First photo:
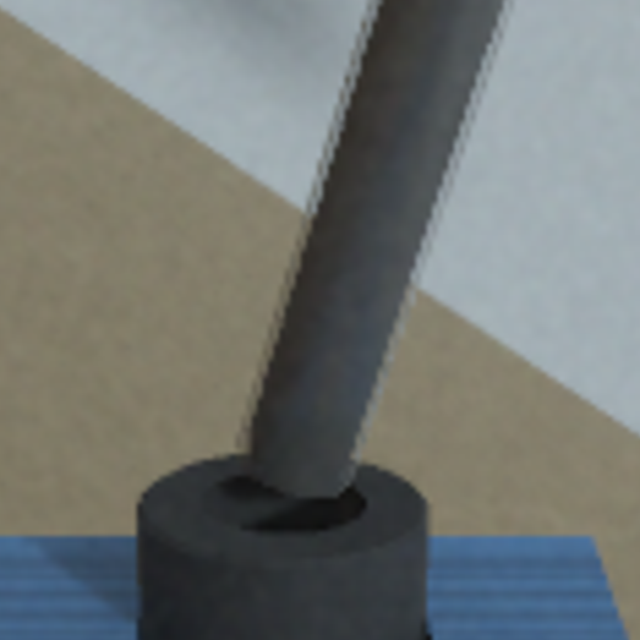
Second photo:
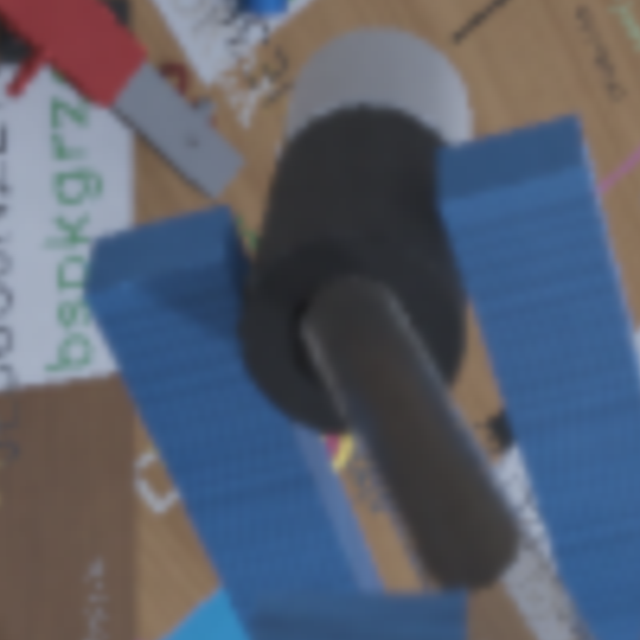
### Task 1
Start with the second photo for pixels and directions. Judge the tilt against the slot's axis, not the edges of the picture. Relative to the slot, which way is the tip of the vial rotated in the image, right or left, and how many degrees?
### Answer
Left, 16 degrees
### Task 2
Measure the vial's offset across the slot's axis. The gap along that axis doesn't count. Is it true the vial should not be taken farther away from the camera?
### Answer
No
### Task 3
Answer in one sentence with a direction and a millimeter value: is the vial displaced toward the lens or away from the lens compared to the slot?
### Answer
It is displaced 2.5 mm toward the lens.
